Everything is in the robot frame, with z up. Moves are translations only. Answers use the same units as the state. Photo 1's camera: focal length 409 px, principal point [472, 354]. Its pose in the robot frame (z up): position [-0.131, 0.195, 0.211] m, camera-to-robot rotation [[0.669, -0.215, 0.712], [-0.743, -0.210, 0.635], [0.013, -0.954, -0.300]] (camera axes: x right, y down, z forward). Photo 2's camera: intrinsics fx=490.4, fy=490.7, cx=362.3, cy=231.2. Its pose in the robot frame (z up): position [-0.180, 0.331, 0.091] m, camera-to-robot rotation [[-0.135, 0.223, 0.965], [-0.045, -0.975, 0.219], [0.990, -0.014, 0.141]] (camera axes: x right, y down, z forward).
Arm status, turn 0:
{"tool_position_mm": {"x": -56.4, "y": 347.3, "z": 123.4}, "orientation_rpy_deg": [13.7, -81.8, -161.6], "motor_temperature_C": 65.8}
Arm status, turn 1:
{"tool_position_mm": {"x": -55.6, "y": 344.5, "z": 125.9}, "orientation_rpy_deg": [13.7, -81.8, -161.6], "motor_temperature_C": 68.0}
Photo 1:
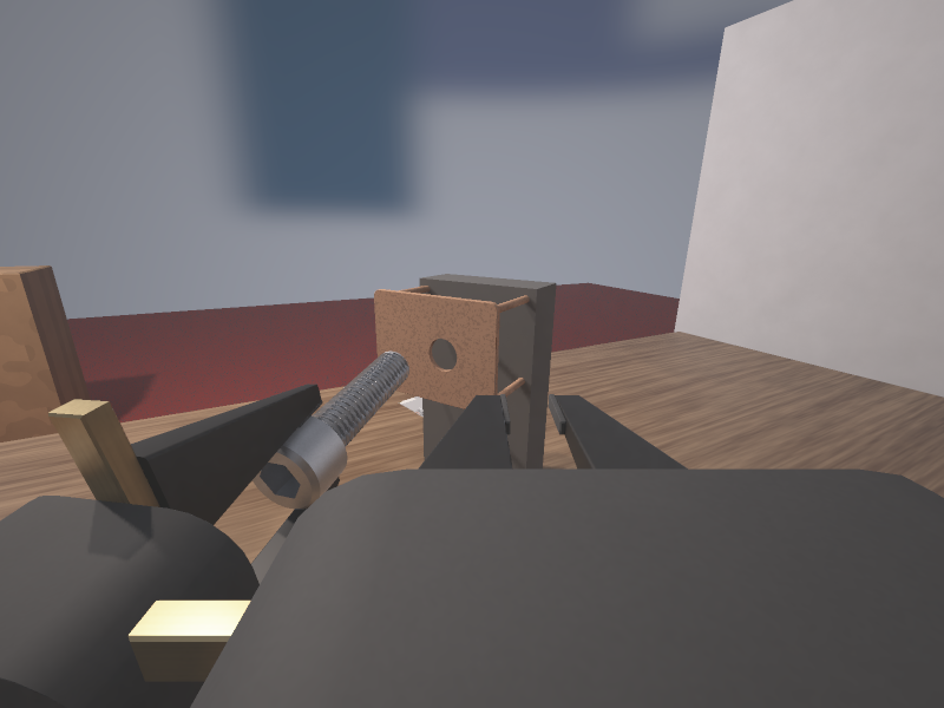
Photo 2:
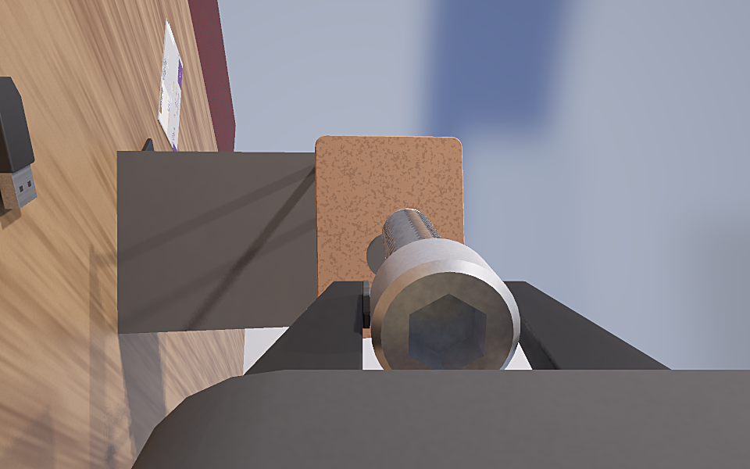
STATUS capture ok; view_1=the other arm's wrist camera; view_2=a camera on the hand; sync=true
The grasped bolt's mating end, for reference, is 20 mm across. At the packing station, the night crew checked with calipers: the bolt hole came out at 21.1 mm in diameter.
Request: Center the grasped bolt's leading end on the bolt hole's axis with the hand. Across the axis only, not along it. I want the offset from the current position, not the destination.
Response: {"x": 1.9, "y": -9.6, "z": -0.6}
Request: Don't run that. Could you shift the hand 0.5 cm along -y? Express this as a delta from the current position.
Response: {"x": 0.0, "y": -5.0, "z": 0.0}
